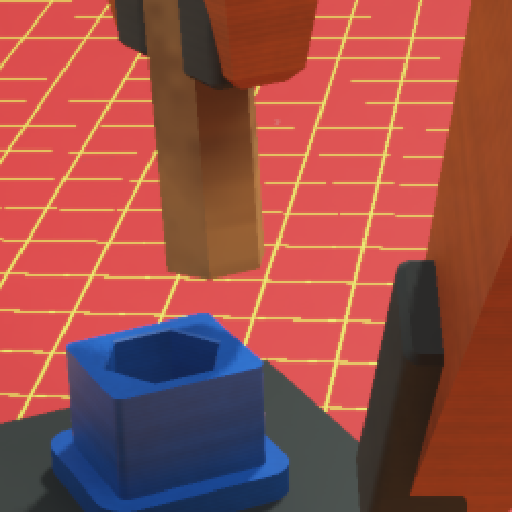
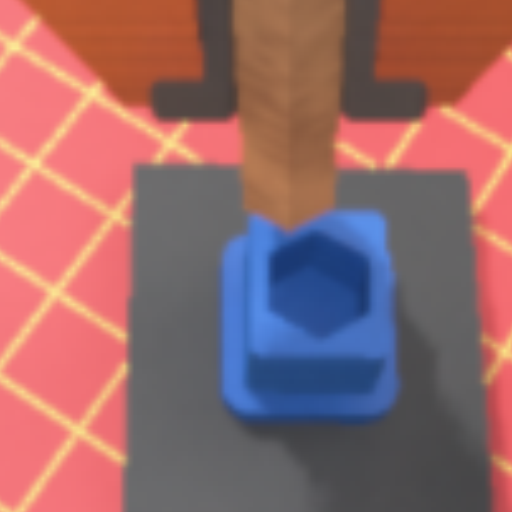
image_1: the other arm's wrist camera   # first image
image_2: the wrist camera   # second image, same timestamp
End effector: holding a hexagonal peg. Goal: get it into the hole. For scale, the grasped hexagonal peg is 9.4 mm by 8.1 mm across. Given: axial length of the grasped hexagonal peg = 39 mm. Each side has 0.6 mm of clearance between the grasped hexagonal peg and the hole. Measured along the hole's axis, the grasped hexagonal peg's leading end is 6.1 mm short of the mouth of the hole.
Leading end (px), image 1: (216,261)
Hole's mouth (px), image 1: (162,354)
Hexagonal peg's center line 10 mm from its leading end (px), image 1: (207,151)
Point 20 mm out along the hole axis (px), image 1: (150,135)
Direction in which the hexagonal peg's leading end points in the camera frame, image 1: [0.10, 0.90, 0.42]
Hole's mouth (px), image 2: (319,282)
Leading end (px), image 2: (288,184)
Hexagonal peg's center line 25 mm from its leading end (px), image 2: (288,41)
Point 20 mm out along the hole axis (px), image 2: (344,185)
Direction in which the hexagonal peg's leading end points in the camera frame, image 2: [0.00, 0.49, 0.87]
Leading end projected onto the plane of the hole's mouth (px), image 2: (283,213)
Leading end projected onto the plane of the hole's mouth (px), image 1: (218,324)

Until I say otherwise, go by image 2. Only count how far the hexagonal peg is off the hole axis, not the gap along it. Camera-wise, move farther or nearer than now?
Nearer

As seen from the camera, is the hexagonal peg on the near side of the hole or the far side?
far

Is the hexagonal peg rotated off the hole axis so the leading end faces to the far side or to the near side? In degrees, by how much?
Far side, 1 degree

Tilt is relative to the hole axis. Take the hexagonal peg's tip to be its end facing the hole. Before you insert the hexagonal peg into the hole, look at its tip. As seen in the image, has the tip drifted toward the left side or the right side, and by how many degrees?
The right side, 5 degrees
